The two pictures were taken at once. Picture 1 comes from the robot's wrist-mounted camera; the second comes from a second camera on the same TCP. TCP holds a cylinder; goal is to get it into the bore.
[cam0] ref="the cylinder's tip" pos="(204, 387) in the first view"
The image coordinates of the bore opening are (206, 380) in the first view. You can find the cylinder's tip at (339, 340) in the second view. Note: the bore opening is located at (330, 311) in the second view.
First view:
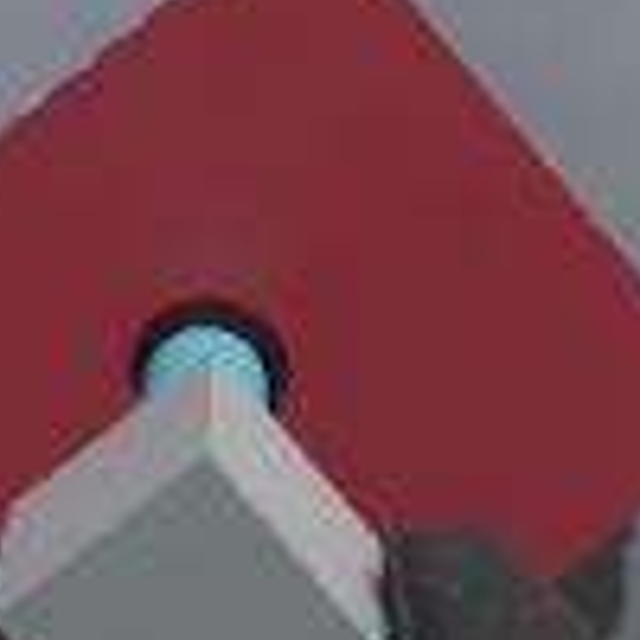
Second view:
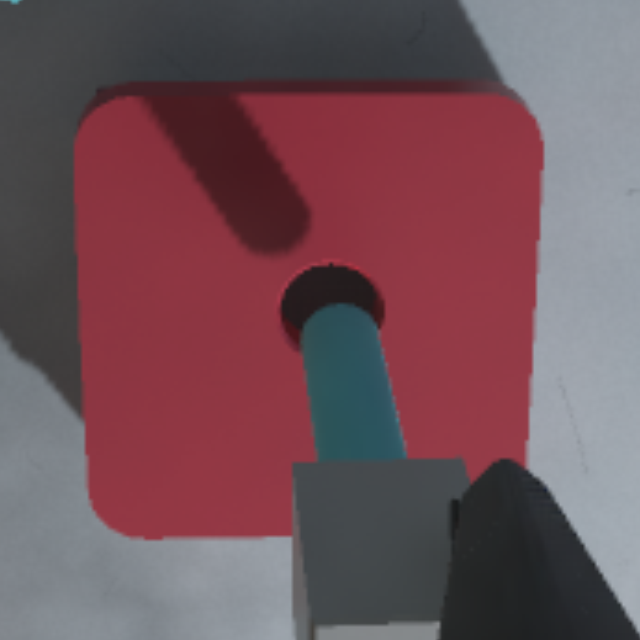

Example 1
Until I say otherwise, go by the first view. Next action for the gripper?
It's lined up and straight, so push it straight in.
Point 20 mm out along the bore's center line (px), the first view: (202, 436)
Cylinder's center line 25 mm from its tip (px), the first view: (199, 462)
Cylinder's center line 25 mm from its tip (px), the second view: (359, 446)
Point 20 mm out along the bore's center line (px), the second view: (343, 389)
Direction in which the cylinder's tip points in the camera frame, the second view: [-0.12, -0.30, 0.95]
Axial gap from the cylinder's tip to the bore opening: 6.7 mm
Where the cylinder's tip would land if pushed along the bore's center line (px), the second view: (335, 315)
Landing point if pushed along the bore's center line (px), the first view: (205, 370)
